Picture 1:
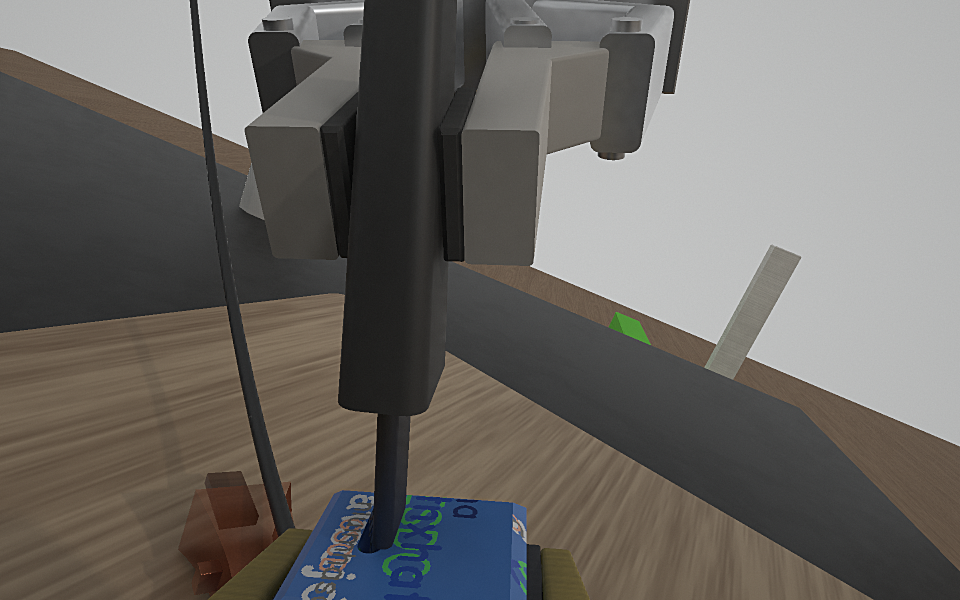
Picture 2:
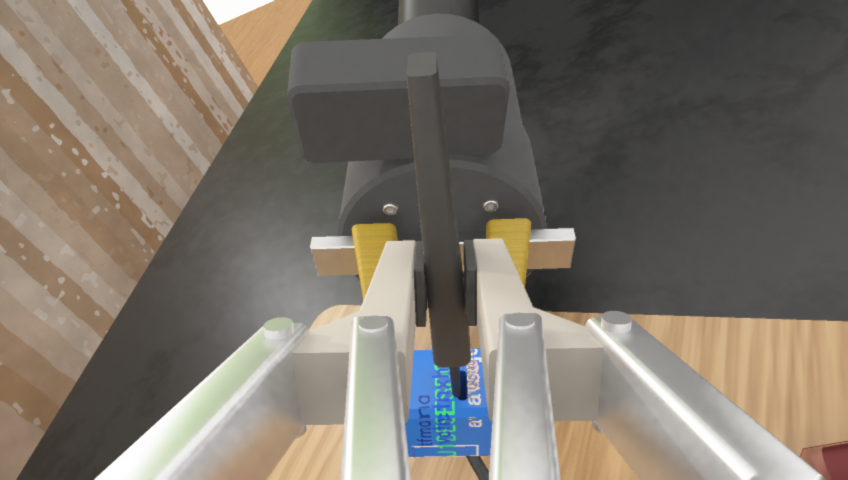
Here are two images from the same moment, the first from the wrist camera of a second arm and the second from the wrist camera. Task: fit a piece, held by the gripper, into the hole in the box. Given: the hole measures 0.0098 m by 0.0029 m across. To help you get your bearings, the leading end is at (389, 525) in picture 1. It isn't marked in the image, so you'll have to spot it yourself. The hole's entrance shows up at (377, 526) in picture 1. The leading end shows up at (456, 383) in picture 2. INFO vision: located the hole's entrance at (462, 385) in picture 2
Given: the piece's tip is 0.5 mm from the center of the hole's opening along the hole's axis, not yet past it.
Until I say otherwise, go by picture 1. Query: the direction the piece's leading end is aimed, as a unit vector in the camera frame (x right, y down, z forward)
[-0.08, 0.97, 0.24]
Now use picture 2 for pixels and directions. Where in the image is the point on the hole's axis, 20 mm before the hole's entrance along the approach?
(460, 336)
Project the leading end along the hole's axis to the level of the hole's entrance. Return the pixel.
(456, 384)
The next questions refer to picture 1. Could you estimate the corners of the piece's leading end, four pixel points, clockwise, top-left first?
(388, 503), (406, 505), (390, 550), (370, 548)
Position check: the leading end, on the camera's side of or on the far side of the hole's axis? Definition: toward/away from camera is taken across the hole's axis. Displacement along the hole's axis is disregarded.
Camera's side
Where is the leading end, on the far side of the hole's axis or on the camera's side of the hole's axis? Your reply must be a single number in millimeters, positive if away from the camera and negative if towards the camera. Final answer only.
-0.6
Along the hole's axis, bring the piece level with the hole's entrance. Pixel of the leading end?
(389, 528)
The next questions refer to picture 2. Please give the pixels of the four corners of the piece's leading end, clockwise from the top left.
(451, 370), (459, 370), (461, 396), (452, 397)
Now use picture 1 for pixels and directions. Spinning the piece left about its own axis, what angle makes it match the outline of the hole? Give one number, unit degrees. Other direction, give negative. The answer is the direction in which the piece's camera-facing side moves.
0
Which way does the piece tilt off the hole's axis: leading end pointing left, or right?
Left
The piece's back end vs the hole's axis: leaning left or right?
Right
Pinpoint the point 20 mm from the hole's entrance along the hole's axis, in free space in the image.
(376, 368)
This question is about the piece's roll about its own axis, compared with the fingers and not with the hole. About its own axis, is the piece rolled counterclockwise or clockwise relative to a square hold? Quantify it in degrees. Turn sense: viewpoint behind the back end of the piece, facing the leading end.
0°
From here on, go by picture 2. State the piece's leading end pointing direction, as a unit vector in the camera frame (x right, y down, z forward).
[0.09, 0.75, 0.65]
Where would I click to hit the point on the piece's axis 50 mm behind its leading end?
(441, 243)
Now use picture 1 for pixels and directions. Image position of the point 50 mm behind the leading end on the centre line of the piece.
(411, 80)
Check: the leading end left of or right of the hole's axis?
Right
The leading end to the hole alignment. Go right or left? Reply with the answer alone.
Left
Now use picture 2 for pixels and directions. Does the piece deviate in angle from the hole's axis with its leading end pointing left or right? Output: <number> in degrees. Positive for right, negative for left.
+3
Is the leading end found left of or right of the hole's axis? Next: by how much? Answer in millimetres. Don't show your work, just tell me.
Left, 1.5 mm
